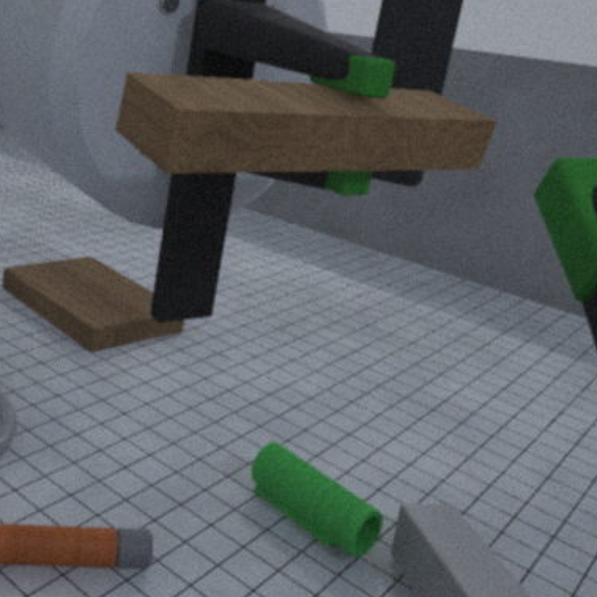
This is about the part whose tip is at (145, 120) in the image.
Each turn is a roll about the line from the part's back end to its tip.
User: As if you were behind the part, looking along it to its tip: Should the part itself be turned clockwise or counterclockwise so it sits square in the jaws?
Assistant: Clockwise
